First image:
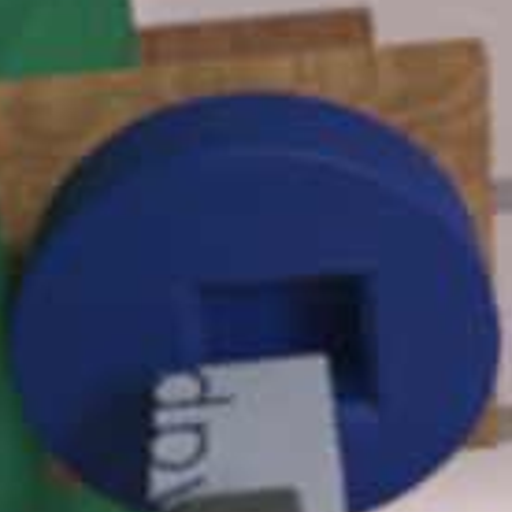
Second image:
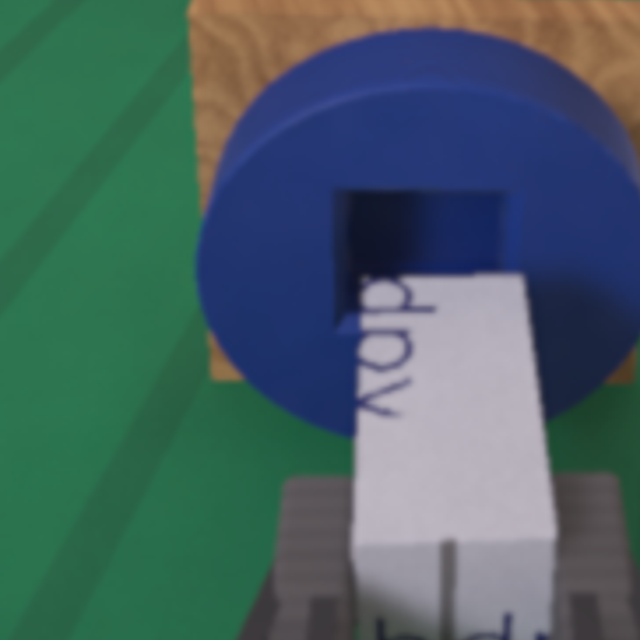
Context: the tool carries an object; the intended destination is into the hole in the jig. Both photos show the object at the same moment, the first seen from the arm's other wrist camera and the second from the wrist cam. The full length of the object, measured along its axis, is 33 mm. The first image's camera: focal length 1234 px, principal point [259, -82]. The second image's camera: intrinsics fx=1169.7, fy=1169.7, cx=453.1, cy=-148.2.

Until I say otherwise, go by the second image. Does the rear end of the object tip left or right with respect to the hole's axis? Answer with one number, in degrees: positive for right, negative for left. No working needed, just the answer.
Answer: 1
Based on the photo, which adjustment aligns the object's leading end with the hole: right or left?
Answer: left
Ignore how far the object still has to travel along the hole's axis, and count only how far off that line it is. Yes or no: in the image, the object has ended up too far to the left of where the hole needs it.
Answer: No
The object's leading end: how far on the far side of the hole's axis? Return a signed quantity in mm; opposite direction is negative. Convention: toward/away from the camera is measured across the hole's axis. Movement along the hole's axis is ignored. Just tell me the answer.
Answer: 3.8
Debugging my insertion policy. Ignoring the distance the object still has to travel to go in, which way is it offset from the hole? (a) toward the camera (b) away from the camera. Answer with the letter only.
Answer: b
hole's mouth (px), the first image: [280, 356]
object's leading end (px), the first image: [252, 425]
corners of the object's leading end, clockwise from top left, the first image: [159, 372], [325, 354], [340, 475], [183, 491]
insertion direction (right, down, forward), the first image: [-0.02, -0.39, 0.92]
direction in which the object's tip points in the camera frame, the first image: [-0.02, -0.41, 0.91]
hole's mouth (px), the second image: [425, 263]
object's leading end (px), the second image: [442, 336]
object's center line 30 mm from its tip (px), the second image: [453, 576]
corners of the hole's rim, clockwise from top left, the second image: [345, 198], [509, 200], [501, 325], [346, 324]
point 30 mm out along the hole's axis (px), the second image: [425, 474]
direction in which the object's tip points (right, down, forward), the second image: [-0.04, -0.39, 0.92]
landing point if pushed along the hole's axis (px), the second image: [442, 287]
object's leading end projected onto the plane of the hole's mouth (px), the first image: [251, 372]
